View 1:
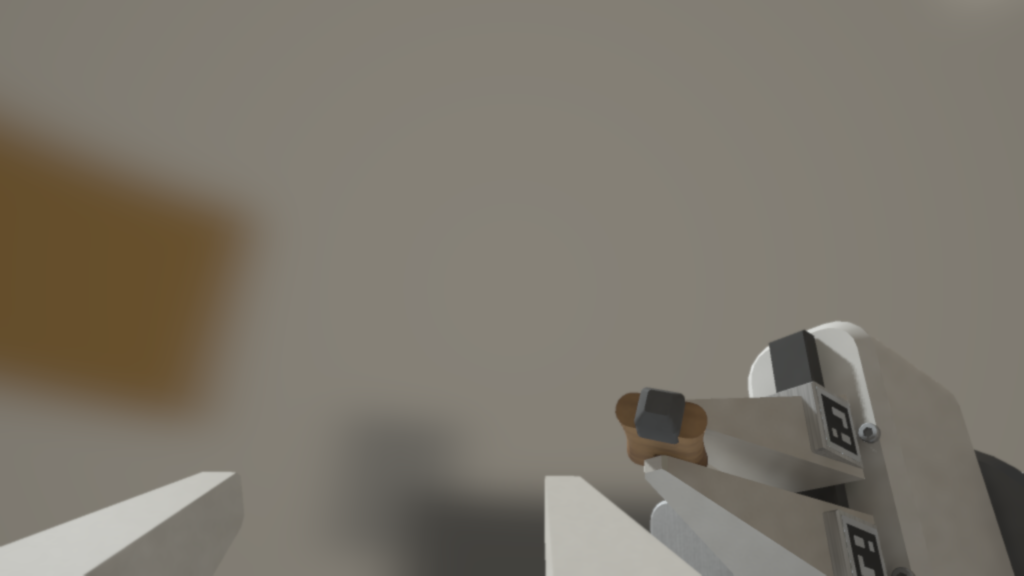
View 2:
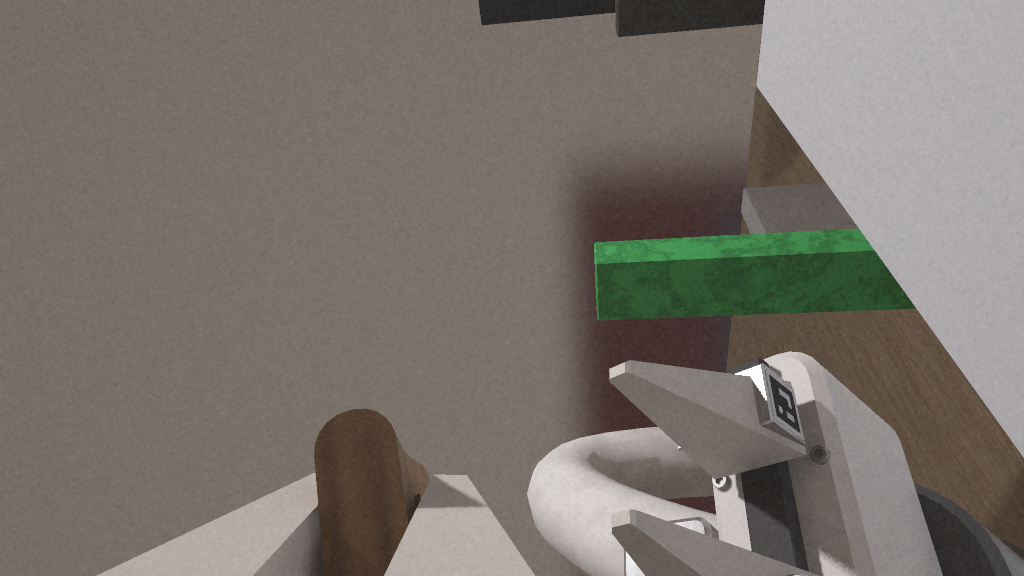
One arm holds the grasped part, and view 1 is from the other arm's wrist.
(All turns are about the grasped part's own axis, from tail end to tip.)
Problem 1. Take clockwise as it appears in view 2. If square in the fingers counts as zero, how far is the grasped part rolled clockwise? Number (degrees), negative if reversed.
-13
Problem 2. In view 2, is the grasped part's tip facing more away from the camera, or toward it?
away
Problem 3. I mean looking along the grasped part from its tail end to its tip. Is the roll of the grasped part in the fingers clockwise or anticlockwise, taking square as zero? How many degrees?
anticlockwise, 13°
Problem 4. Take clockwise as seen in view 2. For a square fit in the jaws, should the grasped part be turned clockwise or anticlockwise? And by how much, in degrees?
clockwise, 13°
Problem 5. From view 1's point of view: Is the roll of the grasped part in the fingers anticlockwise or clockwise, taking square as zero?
clockwise
